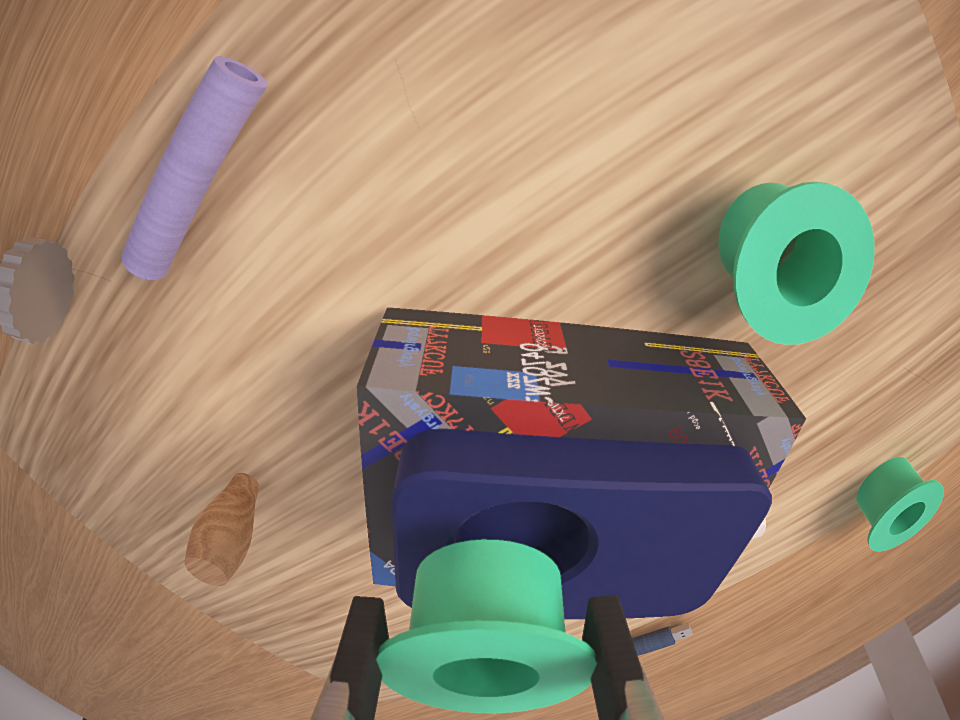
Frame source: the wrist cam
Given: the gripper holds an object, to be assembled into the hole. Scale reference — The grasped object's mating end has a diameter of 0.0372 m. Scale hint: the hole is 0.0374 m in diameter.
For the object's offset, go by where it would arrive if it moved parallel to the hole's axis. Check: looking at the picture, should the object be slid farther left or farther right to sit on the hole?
Farther right
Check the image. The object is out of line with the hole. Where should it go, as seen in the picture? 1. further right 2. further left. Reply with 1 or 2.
1
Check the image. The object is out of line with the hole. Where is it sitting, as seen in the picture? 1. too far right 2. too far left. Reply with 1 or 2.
2
